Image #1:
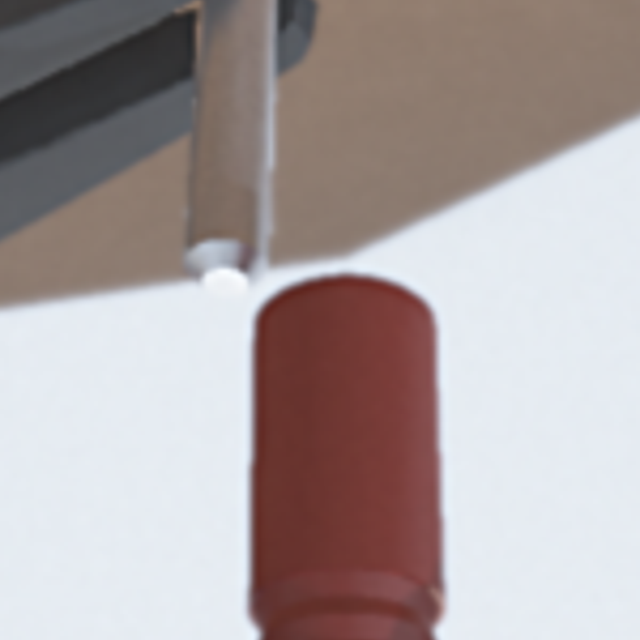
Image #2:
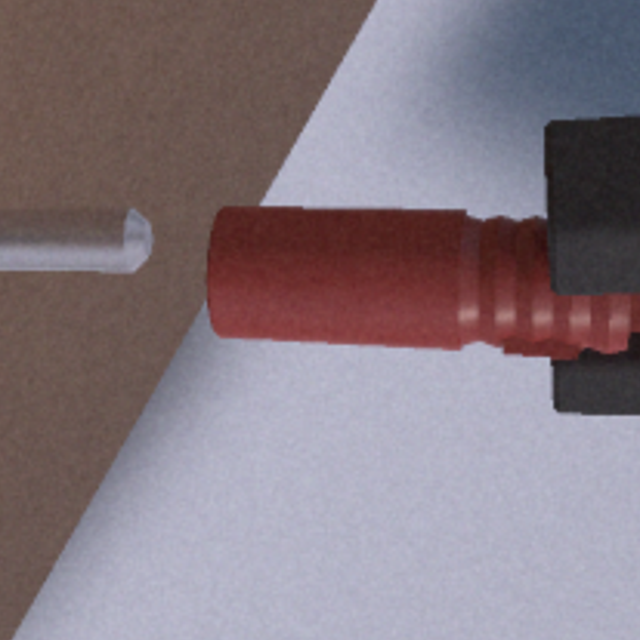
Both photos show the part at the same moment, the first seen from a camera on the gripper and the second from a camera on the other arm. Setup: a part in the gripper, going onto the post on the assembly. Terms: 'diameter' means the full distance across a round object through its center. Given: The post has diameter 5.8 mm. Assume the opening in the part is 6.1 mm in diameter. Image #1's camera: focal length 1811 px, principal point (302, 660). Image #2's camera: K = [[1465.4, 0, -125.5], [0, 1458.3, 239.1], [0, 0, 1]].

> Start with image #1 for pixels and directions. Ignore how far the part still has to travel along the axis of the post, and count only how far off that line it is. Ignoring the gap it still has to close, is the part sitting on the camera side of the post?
Yes
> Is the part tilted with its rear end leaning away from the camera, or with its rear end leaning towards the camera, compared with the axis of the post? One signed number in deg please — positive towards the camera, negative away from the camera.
-1
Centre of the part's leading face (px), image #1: (344, 325)
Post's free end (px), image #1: (225, 283)
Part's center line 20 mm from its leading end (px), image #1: (346, 598)
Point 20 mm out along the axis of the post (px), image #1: (213, 541)
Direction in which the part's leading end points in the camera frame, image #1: [0.00, -0.91, 0.41]
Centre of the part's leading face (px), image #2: (220, 271)
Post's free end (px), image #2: (147, 239)
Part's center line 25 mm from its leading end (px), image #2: (514, 282)
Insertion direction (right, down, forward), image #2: [-0.90, 0.00, 0.43]
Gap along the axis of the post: 4.8 mm
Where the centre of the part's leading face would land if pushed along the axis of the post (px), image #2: (169, 271)
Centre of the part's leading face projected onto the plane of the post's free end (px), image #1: (345, 266)
